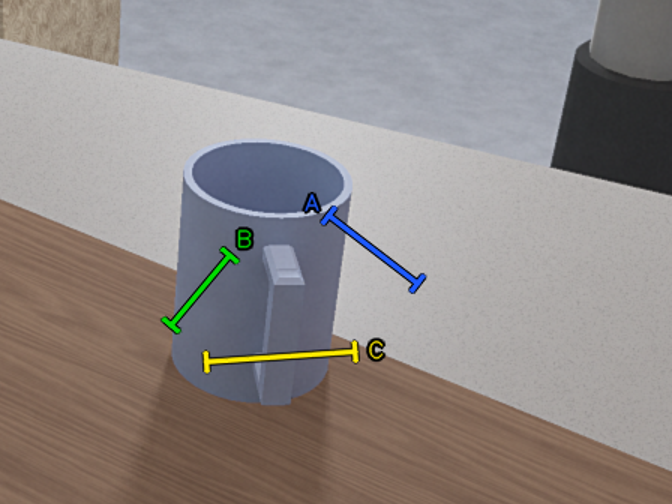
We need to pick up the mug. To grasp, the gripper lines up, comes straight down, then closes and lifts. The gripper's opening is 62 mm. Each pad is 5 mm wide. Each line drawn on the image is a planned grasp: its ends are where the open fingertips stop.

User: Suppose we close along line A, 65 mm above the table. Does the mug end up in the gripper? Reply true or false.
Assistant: false
